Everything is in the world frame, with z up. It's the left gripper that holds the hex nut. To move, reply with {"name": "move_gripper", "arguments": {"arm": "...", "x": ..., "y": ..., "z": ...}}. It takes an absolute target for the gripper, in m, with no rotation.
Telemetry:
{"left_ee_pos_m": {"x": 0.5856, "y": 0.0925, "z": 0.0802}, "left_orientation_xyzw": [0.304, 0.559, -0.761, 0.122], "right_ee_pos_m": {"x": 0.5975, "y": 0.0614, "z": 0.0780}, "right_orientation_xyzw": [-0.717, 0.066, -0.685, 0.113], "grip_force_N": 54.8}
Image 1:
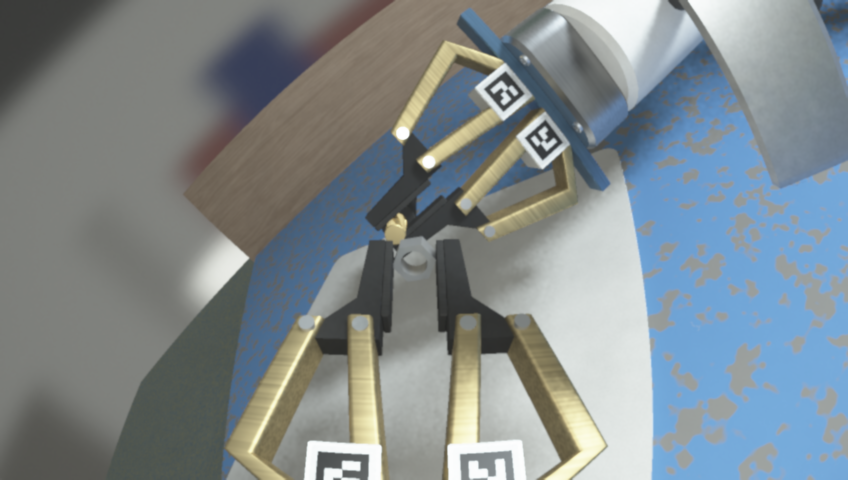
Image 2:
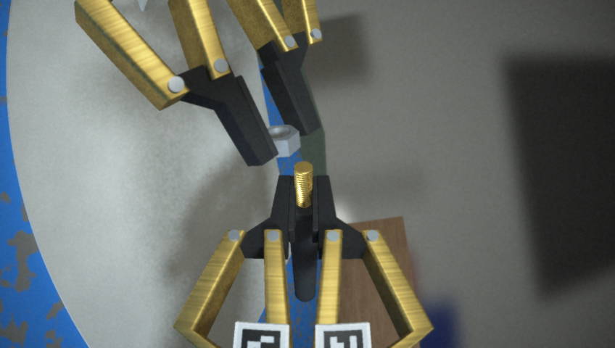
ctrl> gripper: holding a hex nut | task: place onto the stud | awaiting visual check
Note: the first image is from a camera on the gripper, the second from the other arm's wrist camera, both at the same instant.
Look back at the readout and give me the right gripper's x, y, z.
{"x": 0.5975, "y": 0.0614, "z": 0.0780}
